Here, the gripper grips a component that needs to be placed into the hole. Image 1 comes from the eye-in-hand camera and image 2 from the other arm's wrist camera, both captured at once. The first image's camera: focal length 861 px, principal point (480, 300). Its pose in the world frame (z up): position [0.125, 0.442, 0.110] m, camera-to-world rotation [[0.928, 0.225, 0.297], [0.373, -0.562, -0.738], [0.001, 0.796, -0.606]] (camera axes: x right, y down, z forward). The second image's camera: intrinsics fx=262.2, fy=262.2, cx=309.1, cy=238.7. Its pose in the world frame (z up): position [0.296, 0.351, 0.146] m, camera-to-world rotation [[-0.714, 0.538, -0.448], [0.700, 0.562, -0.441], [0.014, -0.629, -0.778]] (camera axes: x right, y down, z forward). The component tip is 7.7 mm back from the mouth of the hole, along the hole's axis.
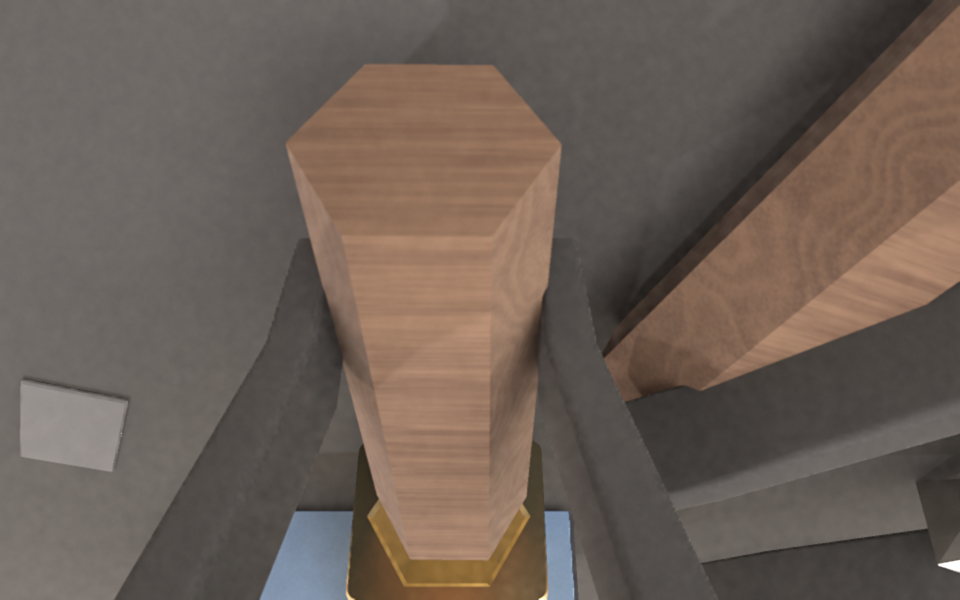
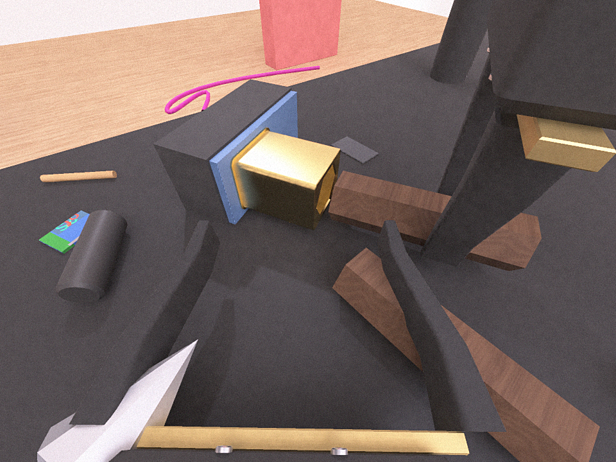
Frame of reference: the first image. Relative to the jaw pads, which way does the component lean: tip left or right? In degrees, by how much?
left, 1°

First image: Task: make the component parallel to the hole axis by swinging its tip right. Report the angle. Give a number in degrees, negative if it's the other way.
0

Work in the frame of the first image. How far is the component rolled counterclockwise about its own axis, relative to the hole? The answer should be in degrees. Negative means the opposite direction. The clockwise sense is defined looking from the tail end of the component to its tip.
-1

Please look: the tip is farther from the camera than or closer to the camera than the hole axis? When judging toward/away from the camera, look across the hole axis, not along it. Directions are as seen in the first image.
farther

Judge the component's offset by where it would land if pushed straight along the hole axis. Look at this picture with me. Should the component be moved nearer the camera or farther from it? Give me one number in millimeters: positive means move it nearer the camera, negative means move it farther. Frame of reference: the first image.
+2 mm

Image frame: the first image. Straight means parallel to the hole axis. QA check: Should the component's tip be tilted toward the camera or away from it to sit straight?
The tip should be tilted 2° toward the camera.

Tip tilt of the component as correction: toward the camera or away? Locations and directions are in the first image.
As correction, the tip should be tilted 2° toward the camera.

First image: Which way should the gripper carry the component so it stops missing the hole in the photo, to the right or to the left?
It should carry it to the left.

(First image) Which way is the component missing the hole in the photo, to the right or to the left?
It's missing it to the right.

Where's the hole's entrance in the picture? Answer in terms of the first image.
(448, 516)

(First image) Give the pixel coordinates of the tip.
(451, 495)

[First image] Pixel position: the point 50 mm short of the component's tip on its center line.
(442, 387)

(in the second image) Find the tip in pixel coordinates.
(337, 195)

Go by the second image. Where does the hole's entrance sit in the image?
(327, 190)

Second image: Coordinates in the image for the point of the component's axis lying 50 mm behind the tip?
(412, 216)

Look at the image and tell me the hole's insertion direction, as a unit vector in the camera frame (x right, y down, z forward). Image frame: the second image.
[-0.92, -0.32, 0.24]

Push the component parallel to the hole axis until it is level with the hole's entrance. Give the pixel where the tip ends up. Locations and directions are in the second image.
(326, 192)

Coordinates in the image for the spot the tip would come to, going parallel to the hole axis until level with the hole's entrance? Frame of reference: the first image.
(452, 509)
